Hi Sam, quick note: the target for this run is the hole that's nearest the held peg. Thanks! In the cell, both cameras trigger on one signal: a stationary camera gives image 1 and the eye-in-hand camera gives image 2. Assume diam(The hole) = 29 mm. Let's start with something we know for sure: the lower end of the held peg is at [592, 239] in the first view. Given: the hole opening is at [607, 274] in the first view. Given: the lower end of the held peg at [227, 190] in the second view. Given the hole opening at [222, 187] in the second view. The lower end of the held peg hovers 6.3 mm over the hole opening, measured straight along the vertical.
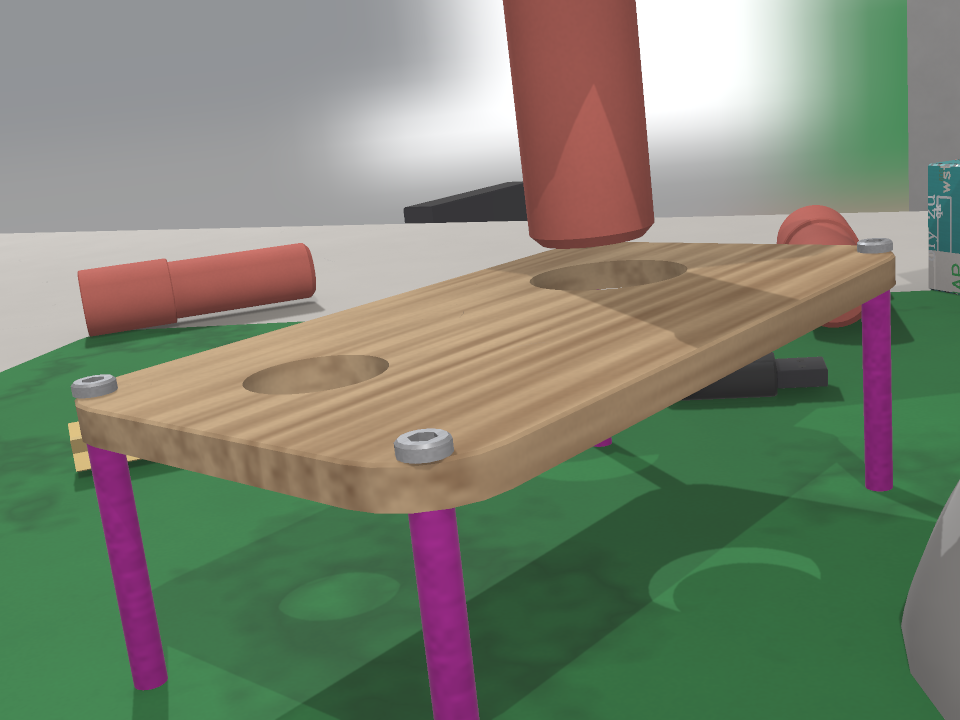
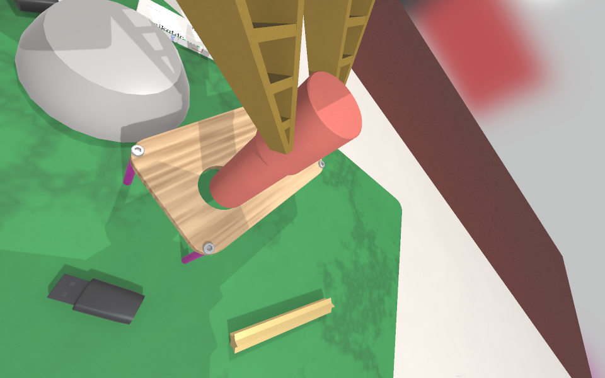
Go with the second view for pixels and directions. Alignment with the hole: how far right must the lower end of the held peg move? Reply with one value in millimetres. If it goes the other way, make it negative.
-1.6

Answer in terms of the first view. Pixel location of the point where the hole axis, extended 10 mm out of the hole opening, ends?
[603, 220]

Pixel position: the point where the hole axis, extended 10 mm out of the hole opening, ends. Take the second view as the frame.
[228, 181]

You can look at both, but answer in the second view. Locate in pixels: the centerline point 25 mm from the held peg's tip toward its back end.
[247, 174]

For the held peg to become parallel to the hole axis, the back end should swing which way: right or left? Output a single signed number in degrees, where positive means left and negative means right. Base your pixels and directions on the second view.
1.2

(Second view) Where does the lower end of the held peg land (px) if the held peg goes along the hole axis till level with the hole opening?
[223, 193]

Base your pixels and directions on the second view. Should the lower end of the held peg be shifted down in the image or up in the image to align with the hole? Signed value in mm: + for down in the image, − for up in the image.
-3.9

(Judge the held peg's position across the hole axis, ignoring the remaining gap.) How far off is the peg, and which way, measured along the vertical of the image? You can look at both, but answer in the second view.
3.9 mm toward the bottom

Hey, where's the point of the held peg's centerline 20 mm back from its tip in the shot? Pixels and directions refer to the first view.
[581, 130]

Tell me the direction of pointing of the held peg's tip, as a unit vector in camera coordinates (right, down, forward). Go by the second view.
[-0.62, 0.33, 0.71]

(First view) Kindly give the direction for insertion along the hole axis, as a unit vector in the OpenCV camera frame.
[0.10, 0.97, 0.24]

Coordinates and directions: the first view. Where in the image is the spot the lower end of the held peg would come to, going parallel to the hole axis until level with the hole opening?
[595, 272]

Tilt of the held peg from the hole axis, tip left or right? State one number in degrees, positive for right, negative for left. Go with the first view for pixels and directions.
1.2
